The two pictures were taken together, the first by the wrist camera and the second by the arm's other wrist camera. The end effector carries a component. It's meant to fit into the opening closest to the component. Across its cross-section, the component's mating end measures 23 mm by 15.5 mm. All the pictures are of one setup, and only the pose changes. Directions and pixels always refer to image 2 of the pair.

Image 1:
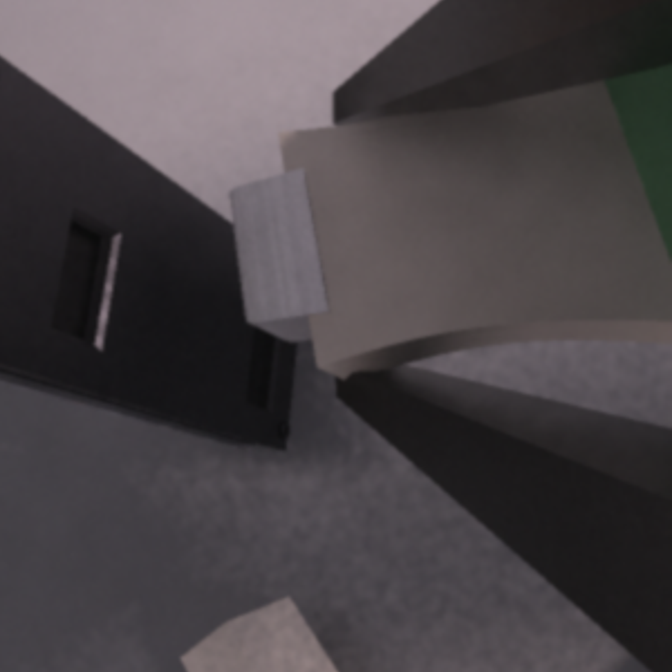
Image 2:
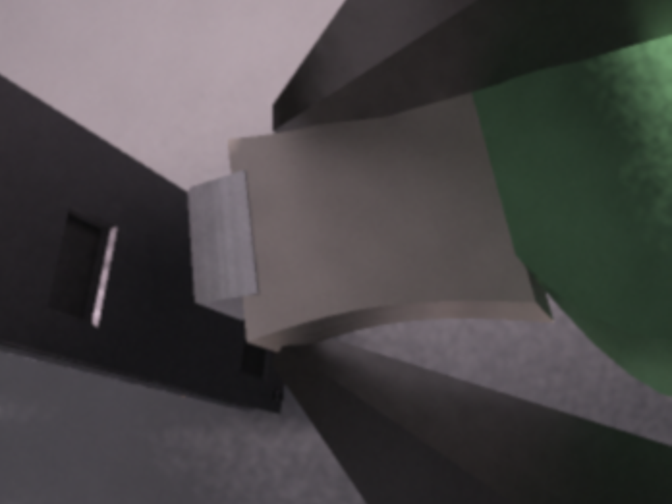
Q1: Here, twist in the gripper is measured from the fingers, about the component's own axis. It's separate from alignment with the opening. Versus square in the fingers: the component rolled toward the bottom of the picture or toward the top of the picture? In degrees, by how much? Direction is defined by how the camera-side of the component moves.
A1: Up, 16 degrees
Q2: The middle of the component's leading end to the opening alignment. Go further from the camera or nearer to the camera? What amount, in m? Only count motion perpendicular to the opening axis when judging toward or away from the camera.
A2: Further, 0.003 m
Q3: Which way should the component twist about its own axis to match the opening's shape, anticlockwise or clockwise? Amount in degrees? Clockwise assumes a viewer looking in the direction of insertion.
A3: Clockwise, 1 degree
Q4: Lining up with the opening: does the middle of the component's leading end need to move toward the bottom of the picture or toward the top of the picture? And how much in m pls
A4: Down, 0.004 m
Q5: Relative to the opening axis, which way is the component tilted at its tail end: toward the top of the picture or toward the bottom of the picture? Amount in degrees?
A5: Up, 14 degrees
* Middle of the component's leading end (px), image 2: (211, 254)

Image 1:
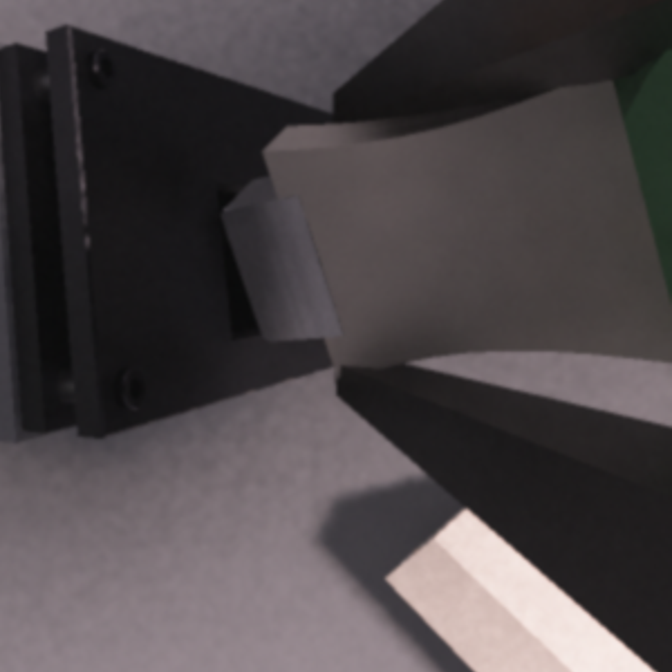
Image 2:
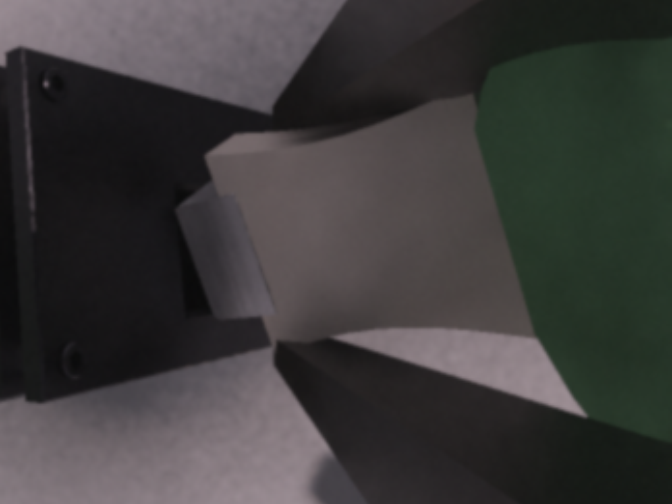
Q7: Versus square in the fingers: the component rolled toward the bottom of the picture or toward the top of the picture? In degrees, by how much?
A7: Down, 22 degrees
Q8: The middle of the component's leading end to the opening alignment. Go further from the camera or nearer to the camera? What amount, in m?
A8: 0.000 m
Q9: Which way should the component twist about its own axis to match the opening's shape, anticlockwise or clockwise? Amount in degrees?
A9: Clockwise, 23 degrees
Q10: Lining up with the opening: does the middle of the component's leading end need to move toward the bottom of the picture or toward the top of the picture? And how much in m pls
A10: 0.000 m
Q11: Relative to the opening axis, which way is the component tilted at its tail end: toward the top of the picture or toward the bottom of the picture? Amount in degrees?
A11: Up, 4 degrees
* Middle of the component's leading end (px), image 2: (210, 248)

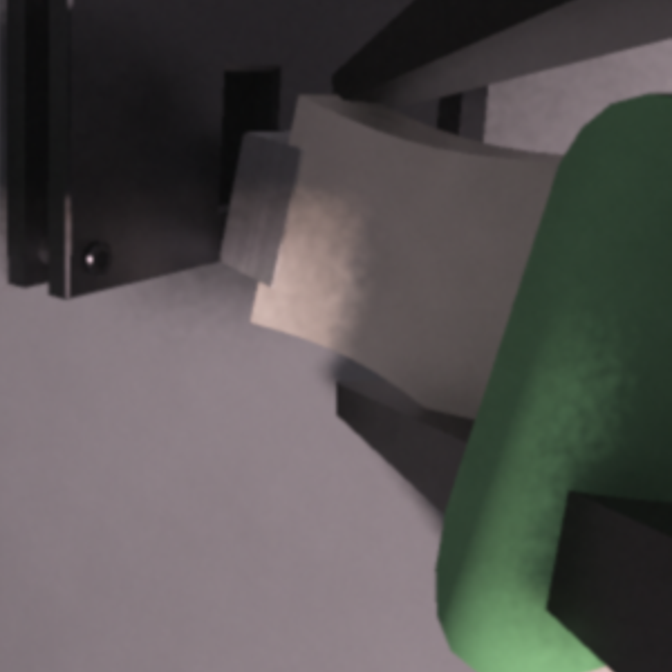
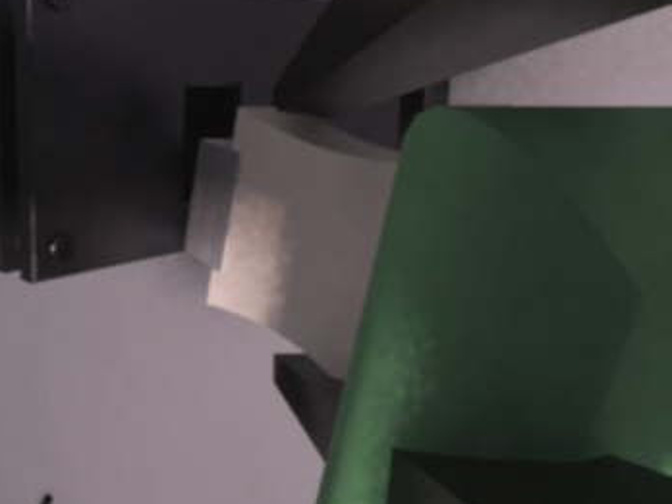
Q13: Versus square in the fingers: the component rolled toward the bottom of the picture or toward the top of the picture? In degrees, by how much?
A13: Down, 5 degrees
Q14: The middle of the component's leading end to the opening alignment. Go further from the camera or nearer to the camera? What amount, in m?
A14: 0.000 m
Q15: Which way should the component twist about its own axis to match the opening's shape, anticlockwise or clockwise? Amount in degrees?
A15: 0 degrees
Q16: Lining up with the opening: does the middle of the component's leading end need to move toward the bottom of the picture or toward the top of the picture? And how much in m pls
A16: Up, 0.010 m
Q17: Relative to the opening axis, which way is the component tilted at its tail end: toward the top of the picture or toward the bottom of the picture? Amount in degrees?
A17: Down, 12 degrees
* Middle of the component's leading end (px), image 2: (222, 192)

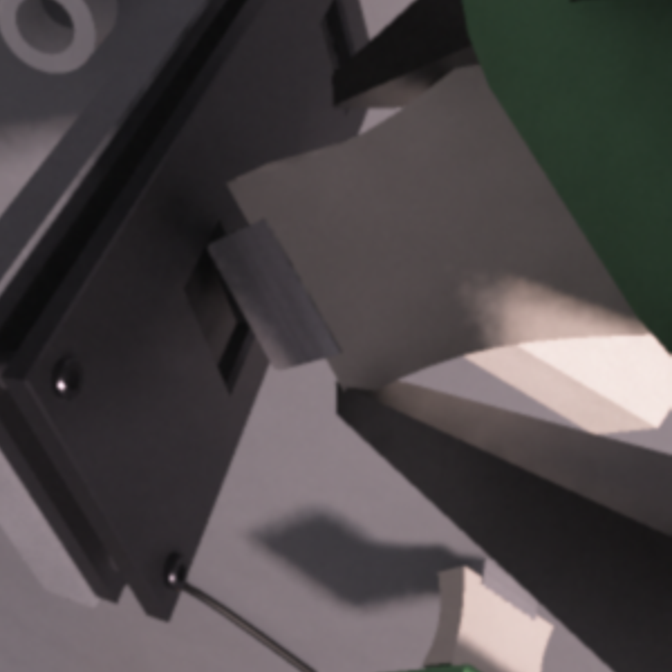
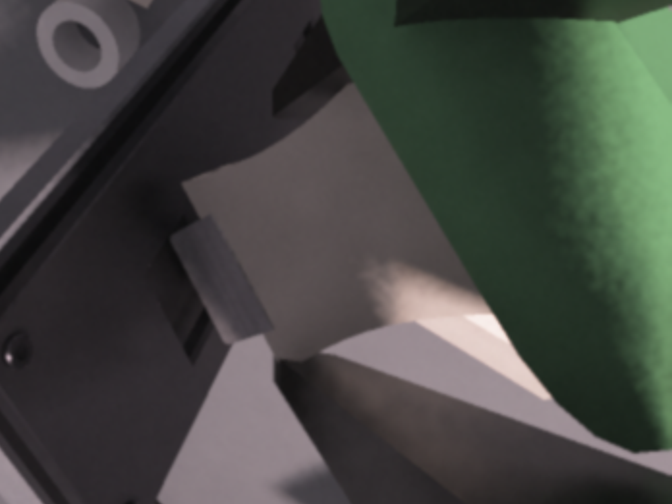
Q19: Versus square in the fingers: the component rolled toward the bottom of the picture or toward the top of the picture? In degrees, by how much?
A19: Down, 18 degrees
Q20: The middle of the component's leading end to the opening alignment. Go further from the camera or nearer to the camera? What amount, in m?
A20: Nearer, 0.003 m
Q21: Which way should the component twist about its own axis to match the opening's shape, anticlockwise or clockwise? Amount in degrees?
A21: Anticlockwise, 25 degrees
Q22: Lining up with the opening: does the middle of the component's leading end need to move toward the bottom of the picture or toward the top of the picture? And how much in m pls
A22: Down, 0.003 m
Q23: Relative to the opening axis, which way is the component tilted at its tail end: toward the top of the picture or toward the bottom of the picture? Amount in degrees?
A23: Up, 19 degrees
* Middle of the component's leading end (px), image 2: (219, 277)

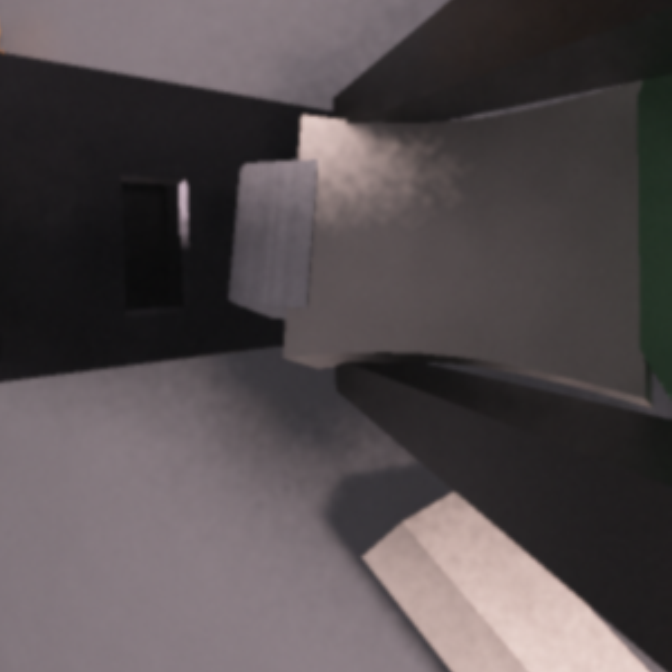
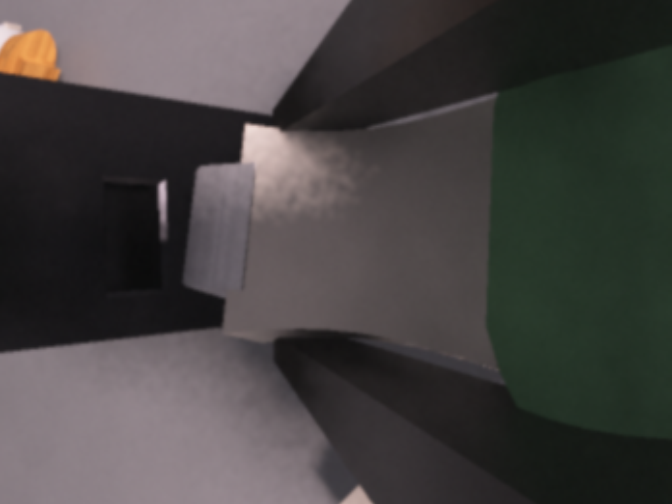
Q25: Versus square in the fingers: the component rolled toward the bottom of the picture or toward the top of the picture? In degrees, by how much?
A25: Up, 13 degrees
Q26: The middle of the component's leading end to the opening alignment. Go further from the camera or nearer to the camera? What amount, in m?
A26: Nearer, 0.003 m
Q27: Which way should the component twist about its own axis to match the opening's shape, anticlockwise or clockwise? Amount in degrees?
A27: Anticlockwise, 13 degrees
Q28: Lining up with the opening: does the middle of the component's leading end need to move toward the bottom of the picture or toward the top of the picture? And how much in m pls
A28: 0.000 m
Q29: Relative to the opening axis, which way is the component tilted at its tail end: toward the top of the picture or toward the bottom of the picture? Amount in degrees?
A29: Down, 3 degrees
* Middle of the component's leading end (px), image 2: (210, 234)
